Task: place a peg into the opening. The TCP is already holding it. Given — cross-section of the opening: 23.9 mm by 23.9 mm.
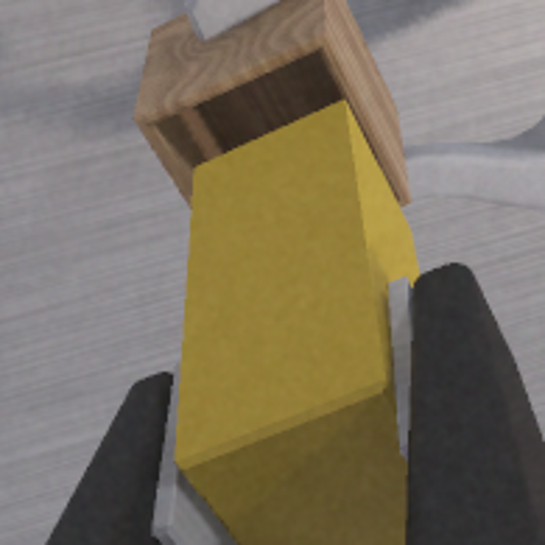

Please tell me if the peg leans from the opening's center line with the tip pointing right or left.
Left

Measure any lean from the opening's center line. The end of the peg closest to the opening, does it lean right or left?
It leans left.

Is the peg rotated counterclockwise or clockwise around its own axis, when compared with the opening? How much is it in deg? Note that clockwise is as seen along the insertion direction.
0°

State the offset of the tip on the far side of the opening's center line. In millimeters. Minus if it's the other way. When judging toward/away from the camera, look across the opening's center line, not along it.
0.2

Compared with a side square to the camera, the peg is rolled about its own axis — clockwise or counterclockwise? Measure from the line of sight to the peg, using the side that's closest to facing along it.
Counterclockwise
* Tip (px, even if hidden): (304, 196)
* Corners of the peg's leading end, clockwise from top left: (201, 167), (341, 103), (403, 224), (271, 280)
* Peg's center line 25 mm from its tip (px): (313, 309)
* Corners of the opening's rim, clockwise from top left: (154, 126), (318, 52), (392, 198), (239, 262)
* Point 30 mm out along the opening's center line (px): (274, 293)
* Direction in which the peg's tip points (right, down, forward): [-0.05, -0.62, 0.79]
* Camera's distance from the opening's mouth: 16.4 cm
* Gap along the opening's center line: 8.1 mm
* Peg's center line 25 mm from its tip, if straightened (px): (307, 311)
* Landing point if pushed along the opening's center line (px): (303, 165)
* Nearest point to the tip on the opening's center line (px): (276, 194)
